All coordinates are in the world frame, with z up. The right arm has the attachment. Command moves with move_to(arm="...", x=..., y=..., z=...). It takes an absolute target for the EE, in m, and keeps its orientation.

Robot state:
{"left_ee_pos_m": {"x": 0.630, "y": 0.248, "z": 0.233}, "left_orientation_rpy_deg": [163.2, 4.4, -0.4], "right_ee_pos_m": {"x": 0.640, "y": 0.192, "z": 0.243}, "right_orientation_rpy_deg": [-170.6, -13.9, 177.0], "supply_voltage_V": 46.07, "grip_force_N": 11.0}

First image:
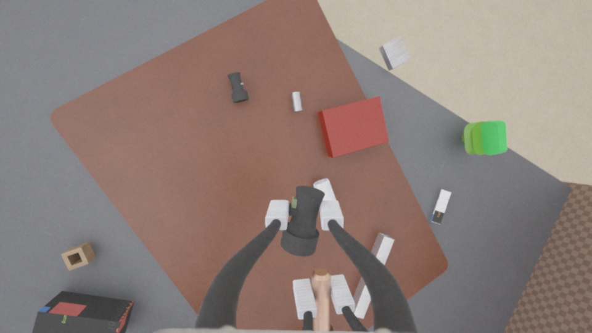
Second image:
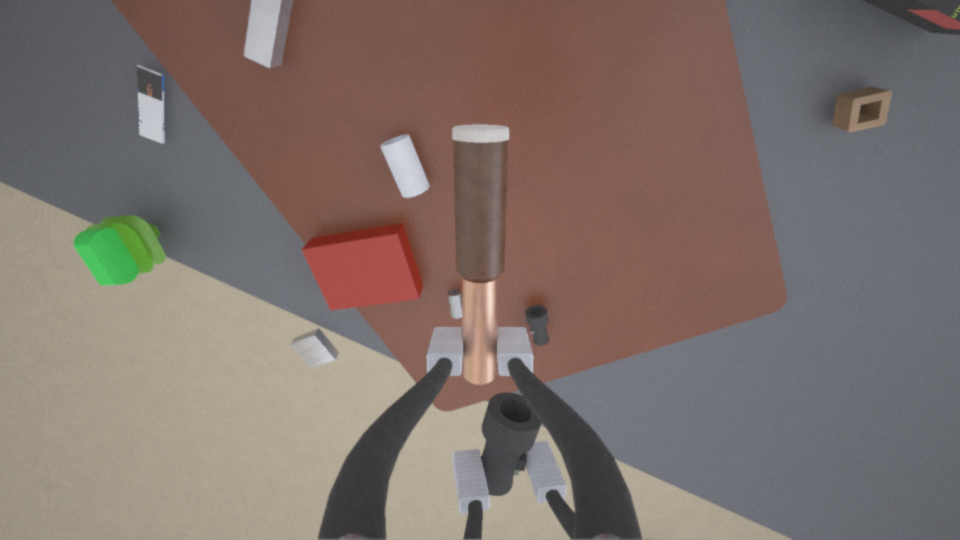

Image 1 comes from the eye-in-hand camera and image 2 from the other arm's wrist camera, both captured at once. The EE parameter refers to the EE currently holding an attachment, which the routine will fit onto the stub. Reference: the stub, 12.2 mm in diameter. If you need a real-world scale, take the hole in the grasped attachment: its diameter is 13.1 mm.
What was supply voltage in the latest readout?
46.07 V

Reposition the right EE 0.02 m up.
move_to(arm="right", x=0.640, y=0.192, z=0.263)
